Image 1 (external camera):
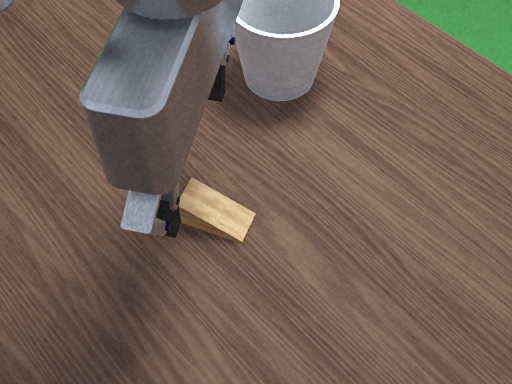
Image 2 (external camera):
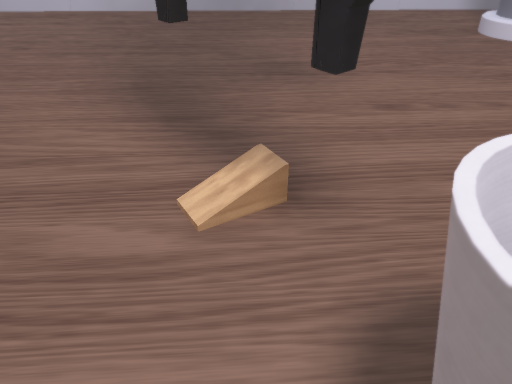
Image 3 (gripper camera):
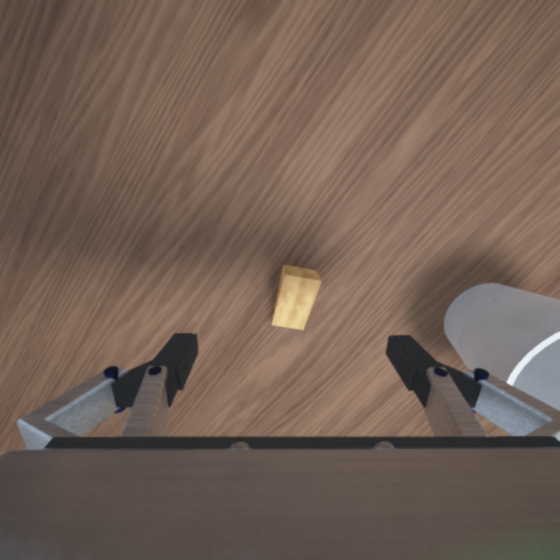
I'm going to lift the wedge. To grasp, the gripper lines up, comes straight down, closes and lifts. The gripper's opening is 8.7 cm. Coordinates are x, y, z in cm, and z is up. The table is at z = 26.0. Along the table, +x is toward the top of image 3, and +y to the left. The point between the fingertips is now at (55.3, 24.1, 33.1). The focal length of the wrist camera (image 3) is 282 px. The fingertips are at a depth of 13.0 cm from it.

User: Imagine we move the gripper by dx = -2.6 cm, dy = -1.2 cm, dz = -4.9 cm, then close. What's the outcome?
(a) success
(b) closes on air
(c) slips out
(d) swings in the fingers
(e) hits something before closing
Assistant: b

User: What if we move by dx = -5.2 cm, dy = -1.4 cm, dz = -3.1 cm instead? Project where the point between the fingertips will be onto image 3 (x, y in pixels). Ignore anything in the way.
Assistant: (310, 386)

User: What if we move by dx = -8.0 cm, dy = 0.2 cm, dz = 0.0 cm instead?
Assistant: (287, 466)
